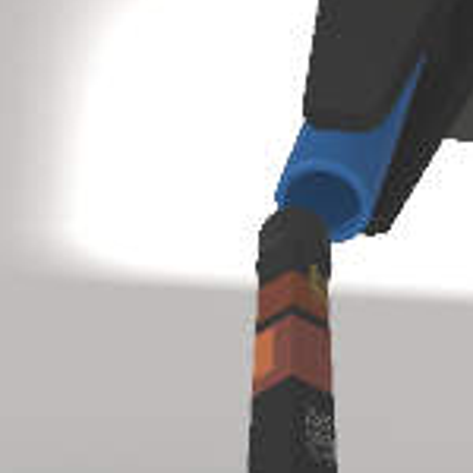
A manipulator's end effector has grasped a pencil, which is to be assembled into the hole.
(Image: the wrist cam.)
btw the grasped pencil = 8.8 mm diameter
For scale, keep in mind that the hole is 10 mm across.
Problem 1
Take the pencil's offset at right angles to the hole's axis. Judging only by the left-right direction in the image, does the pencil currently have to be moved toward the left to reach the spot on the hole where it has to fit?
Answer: No
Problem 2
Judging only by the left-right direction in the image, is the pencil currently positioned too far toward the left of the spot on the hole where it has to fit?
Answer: Yes
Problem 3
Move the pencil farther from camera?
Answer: Yes
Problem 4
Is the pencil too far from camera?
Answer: No
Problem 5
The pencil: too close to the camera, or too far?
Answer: Too close
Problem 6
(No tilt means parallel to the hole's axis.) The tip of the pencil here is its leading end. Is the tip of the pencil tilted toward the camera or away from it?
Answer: away
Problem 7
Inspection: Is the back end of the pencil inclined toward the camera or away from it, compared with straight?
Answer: The back end is inclined 20° toward the camera.
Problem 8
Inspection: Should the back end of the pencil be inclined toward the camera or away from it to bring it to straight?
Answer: The back end should be inclined 20° away from the camera.
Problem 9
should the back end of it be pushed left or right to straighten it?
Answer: left
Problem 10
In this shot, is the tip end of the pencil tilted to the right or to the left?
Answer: It's tilted to the left.
